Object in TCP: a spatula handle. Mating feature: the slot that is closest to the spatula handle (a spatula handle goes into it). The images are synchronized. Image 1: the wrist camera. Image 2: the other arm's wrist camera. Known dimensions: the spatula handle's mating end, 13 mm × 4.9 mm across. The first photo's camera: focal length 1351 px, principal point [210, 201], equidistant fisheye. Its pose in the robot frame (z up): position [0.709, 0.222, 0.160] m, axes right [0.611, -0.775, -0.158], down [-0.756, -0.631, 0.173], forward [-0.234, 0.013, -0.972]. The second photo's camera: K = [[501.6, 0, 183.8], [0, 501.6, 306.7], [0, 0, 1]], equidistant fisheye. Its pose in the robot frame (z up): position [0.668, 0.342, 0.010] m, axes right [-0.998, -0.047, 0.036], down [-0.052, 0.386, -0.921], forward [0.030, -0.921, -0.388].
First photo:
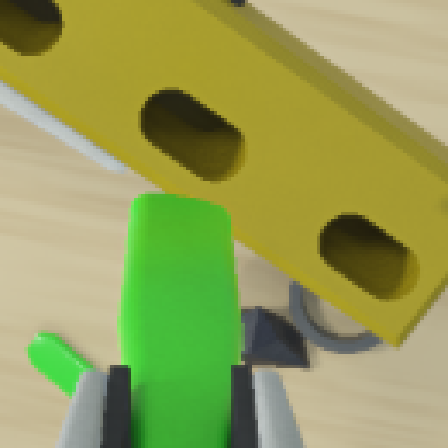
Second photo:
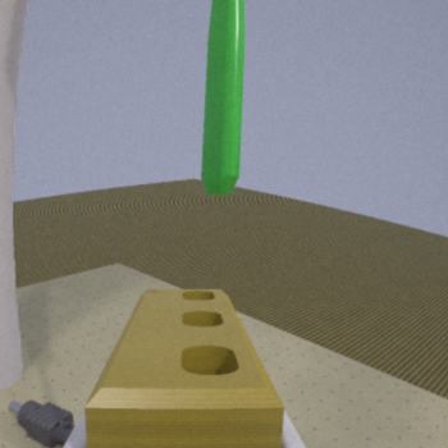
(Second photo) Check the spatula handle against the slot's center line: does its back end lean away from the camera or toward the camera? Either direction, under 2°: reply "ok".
ok

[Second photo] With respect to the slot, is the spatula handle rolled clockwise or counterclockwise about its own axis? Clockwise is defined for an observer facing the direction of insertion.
Counterclockwise

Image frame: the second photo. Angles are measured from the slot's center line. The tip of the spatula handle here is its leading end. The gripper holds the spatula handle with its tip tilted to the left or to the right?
The tip is tilted to the left.

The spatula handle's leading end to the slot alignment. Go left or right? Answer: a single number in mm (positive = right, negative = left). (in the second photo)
-3.6
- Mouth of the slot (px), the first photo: [193, 135]
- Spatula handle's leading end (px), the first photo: [180, 206]
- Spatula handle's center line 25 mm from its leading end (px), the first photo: [180, 278]
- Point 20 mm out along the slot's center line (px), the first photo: [196, 168]
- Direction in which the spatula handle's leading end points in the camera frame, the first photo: [-0.02, -0.32, 0.95]
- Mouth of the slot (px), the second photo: [202, 318]
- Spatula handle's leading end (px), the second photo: [218, 194]
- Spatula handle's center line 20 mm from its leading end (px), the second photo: [222, 110]
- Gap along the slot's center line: 29.2 mm
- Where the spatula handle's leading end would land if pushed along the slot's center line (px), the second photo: [217, 318]
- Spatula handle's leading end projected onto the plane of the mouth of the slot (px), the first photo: [178, 154]

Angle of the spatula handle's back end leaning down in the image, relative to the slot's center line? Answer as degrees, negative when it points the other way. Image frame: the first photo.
3

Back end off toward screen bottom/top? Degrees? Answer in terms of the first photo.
Toward screen bottom, 3°
